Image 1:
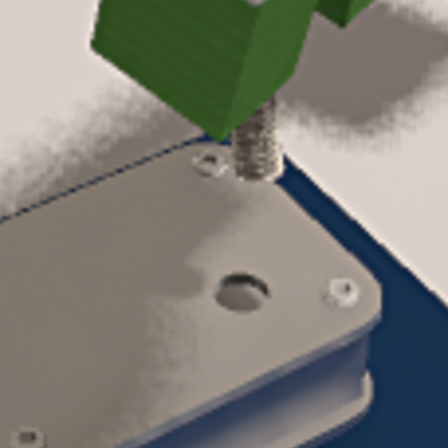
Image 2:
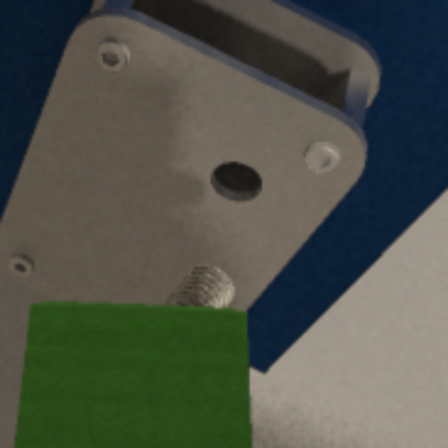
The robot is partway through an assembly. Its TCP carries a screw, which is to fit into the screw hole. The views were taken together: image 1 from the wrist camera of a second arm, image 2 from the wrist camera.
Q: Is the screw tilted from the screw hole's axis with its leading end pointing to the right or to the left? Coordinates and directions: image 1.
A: Right

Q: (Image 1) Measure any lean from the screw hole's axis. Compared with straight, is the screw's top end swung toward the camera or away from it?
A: The top end is swung away from the camera.

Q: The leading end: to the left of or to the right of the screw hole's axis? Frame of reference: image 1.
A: Right

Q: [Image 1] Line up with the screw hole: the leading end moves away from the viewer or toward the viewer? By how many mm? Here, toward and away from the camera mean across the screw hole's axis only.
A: Toward, 0.6 mm
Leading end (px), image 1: (259,172)
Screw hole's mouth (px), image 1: (241,292)
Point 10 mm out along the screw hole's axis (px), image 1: (244,232)
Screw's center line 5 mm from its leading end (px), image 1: (254,134)
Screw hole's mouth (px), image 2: (236,182)
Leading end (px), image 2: (212,283)
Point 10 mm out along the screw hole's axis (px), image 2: (220,235)
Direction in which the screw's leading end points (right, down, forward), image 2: [0.53, -0.61, 0.59]
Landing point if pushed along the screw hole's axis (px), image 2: (243,176)
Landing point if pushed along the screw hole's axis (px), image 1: (252,290)
